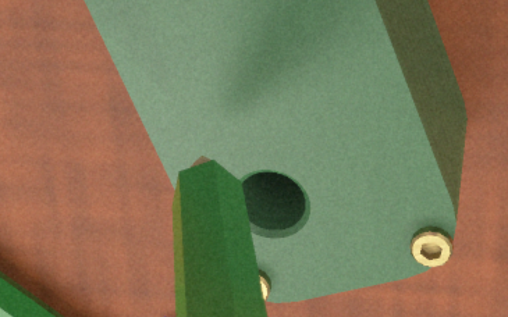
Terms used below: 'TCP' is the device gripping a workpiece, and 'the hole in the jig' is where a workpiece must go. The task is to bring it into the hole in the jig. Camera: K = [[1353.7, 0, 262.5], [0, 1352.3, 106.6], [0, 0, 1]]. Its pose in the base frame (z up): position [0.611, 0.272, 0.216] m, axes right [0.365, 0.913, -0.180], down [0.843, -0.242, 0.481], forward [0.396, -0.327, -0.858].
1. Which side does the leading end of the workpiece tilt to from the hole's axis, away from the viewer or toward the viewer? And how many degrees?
18° away
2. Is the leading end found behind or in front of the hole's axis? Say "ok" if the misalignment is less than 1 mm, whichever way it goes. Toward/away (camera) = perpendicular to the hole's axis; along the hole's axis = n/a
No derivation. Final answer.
in front
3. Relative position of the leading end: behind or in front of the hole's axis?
in front
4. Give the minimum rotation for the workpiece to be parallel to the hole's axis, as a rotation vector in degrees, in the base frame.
[19, 8, 0]
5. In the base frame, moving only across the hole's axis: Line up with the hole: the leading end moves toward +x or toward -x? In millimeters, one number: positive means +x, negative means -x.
14.6
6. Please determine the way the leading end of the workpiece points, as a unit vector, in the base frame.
[0.14, -0.32, -0.94]
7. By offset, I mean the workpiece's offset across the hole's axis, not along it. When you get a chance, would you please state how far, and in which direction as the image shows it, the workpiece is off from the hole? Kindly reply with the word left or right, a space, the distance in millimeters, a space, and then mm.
left 12.6 mm
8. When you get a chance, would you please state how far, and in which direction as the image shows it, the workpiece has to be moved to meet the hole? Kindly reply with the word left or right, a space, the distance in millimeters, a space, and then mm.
right 12.6 mm
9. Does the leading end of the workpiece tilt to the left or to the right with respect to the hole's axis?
left
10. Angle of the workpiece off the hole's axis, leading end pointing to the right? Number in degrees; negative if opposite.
-9
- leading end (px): [202, 158]
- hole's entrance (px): [270, 204]
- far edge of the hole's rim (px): [259, 230]
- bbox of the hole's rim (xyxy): [236, 174, 304, 233]
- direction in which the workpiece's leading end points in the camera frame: [-0.08, -0.26, 0.96]
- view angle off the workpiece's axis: 17°
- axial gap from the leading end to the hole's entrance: 7.1 mm
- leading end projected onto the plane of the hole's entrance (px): [212, 136]
